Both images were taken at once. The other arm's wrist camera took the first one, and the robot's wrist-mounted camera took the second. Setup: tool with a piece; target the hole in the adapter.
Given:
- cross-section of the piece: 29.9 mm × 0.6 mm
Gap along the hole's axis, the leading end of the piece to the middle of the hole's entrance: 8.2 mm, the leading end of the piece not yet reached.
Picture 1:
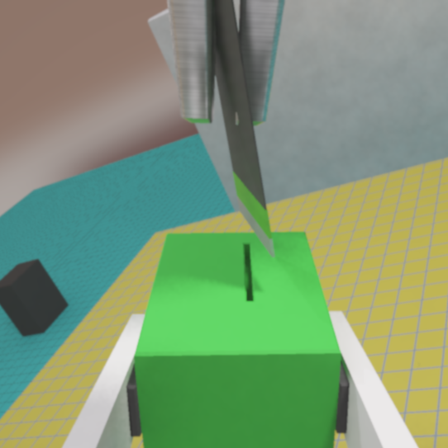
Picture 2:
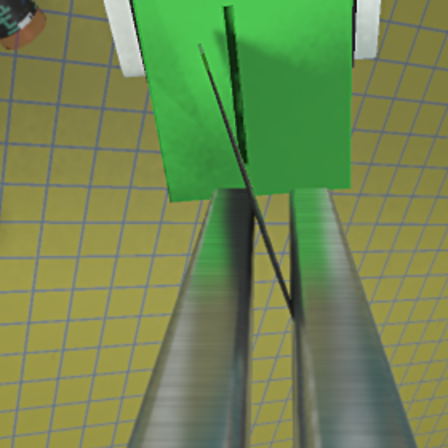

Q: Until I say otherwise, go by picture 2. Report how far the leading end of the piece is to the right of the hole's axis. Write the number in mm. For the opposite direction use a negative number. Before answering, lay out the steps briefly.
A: Tip at (227, 123), hole at (236, 91)
Gap along the axis ≈ 8.2 mm
Pushed straight in, it lands at (227, 99)
Its miss has a component of 8.6 px left
Scale that way ≈ 5.65 px/mm
Offset = 8.6 / 5.65 = 1.5 mm
Answer: -1.5
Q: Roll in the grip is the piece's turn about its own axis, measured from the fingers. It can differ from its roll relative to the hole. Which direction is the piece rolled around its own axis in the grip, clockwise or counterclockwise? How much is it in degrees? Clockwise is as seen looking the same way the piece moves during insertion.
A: 16° counterclockwise
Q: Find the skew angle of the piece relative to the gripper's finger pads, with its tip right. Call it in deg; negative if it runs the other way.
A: -12
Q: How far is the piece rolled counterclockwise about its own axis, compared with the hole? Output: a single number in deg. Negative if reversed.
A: 12
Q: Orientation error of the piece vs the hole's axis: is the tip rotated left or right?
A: Left
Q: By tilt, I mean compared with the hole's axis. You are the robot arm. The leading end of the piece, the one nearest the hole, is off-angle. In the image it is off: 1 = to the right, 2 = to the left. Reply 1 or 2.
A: 2
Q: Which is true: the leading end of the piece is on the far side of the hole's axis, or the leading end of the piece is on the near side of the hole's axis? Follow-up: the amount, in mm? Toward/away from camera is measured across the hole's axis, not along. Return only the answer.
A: 1.5 mm to the far side
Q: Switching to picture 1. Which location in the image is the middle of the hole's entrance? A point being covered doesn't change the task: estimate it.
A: (248, 268)
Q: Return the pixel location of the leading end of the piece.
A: (255, 231)
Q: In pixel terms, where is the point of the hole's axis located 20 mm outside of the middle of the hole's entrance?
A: (248, 181)
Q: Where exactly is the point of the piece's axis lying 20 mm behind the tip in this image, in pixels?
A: (240, 141)
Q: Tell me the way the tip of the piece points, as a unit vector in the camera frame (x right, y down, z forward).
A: [0.17, 0.87, 0.47]
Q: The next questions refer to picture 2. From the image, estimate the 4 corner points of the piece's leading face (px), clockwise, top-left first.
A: (198, 48), (202, 47), (252, 187), (249, 188)
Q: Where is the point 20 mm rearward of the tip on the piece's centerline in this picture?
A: (249, 186)
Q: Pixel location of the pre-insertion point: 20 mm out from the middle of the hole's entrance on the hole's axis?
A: (237, 153)
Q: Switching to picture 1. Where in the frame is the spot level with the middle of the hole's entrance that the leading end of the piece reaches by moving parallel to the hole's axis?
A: (255, 266)
